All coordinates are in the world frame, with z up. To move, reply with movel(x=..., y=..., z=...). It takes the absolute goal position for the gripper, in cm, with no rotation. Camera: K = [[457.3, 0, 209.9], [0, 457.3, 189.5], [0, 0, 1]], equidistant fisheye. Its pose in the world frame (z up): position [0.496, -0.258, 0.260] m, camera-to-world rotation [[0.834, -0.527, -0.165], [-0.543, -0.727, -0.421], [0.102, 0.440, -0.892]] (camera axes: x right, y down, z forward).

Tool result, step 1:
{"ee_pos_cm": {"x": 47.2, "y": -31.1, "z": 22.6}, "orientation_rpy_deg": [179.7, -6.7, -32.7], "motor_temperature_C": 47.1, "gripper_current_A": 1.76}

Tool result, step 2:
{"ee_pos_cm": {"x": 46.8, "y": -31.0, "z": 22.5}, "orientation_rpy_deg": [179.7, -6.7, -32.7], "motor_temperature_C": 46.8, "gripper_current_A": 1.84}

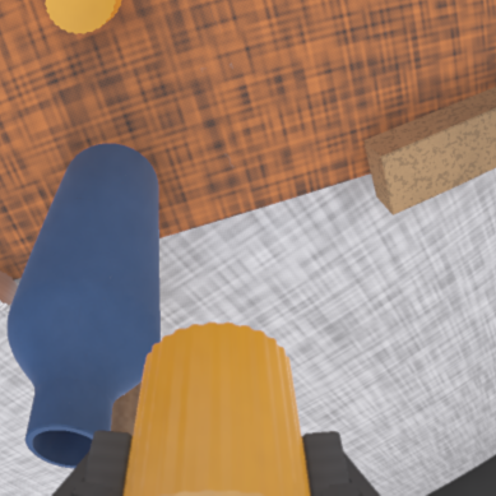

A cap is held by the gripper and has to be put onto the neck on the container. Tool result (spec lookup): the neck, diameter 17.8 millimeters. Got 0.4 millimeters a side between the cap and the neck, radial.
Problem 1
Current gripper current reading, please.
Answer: 1.84 A

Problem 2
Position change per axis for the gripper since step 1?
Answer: {"x": -0.4, "y": 0.1, "z": -0.1}
